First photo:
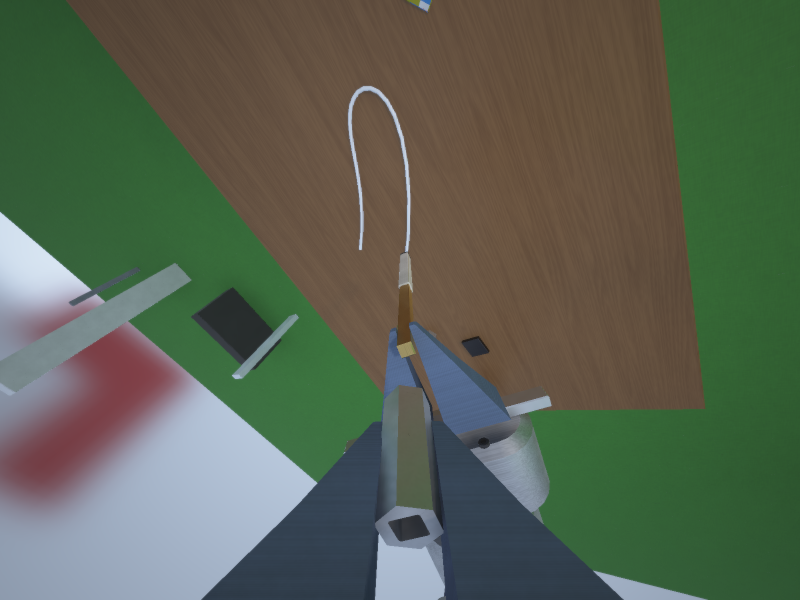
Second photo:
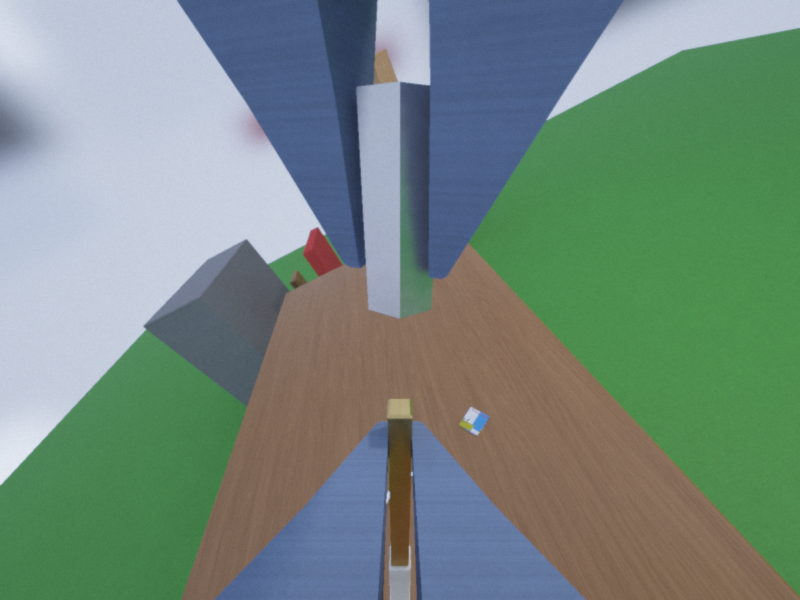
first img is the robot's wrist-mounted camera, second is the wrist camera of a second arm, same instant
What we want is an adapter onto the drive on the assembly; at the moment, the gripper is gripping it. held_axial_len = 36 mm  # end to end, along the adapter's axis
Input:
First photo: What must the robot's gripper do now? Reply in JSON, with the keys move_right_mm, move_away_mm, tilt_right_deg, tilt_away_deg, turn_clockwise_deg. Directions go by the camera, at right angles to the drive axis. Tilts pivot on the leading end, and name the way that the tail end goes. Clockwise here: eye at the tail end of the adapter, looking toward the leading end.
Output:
{"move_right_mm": -0.1, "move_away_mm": -0.2, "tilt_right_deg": 0, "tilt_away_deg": 0, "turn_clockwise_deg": 0}
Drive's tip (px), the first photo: [406, 350]
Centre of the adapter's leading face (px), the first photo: [407, 401]
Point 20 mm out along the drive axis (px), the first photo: [406, 381]
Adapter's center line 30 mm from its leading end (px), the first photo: [408, 497]
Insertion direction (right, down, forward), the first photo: [0.01, -0.36, 0.93]
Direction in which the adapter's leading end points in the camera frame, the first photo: [0.01, -0.37, 0.93]
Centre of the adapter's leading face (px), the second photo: [399, 302]
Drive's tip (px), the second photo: [400, 406]
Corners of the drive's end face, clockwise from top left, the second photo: [389, 398], [410, 398], [410, 414], [389, 414]
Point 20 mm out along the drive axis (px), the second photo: [400, 341]
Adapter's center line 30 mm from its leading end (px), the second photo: [399, 137]
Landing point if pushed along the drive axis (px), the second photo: [399, 407]
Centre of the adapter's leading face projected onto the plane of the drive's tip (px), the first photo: [406, 351]
